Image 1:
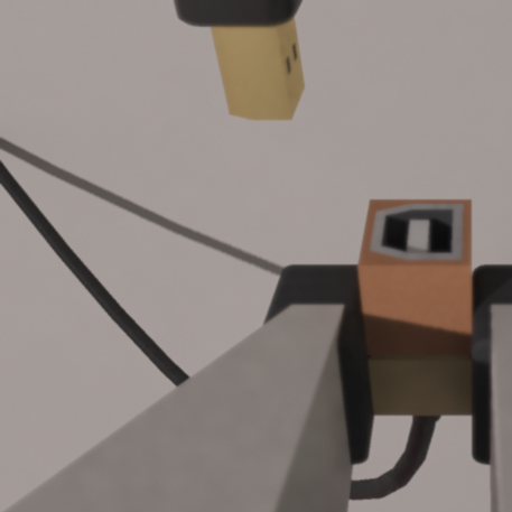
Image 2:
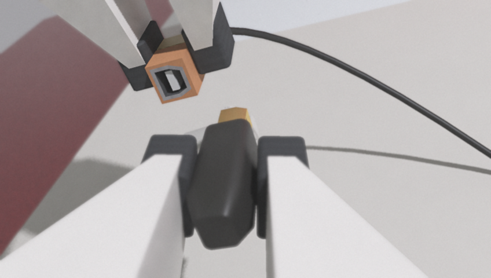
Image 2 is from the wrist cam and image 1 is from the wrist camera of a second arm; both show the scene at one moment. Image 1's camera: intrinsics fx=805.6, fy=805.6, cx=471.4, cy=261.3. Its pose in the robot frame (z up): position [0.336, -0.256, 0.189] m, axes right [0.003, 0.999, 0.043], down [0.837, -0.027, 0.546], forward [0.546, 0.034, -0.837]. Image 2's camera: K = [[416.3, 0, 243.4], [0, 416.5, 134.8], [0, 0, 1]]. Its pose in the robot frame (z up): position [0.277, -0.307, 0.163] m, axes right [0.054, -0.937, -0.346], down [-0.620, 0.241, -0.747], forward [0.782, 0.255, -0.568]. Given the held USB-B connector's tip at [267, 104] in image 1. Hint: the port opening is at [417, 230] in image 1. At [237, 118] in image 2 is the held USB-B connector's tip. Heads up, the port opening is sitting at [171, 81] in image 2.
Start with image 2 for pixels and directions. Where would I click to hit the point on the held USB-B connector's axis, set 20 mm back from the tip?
[229, 161]

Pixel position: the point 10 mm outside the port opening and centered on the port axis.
[163, 98]

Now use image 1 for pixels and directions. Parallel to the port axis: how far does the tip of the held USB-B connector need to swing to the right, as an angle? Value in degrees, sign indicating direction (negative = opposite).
-1

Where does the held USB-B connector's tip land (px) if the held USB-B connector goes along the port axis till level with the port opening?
[279, 173]

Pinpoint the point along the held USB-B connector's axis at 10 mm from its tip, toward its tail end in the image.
[252, 20]

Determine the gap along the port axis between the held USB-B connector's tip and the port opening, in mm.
9 mm

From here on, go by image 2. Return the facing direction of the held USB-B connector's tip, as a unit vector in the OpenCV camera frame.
[0.08, -0.54, 0.84]

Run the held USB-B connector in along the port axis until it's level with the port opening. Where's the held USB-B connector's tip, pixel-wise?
[240, 102]

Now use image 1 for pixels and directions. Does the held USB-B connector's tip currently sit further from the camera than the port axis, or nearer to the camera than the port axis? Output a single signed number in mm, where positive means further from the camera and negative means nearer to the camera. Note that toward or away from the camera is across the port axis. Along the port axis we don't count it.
15

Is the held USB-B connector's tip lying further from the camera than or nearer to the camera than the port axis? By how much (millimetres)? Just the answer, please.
Further, 15 mm
